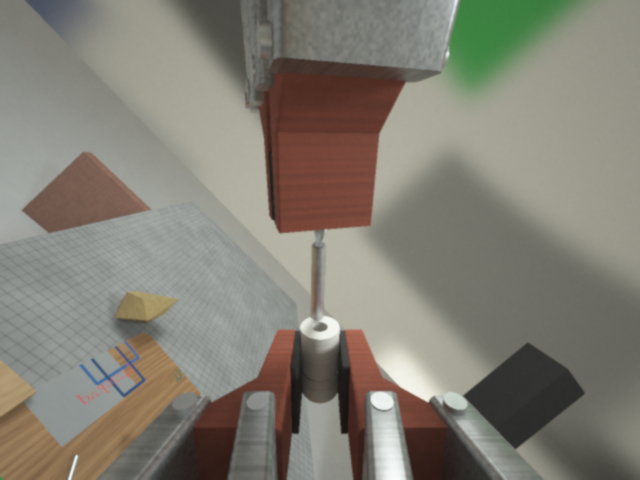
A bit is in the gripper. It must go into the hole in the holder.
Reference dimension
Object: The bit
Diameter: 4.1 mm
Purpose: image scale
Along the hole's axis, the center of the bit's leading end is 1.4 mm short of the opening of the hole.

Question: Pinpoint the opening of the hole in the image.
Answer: [320, 326]
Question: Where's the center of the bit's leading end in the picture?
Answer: [317, 317]
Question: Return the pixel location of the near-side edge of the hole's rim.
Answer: [320, 331]
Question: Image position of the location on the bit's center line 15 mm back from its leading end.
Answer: [318, 274]
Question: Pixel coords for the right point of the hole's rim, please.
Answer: [328, 326]
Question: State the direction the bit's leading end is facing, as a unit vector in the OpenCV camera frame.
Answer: [-0.03, 0.93, 0.38]
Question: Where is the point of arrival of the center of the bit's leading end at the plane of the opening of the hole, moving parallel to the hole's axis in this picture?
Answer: [317, 321]
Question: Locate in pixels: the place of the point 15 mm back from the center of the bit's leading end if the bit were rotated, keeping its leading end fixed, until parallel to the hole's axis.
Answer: [316, 273]
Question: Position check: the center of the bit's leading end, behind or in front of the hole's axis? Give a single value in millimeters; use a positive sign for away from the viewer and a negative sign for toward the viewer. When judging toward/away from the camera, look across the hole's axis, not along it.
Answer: +2.8
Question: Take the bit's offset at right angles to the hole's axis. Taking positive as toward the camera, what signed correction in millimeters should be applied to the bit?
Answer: +2.8 mm
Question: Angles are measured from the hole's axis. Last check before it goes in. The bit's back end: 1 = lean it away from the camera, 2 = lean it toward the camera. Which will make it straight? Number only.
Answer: 1
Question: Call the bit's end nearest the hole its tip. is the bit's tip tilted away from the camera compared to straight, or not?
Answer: yes
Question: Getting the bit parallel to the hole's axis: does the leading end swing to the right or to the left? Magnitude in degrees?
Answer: 1.4° right
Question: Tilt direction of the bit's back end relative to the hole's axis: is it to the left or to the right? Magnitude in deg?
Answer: 1.4° right
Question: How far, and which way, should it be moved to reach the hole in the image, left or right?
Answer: 0.9 mm right
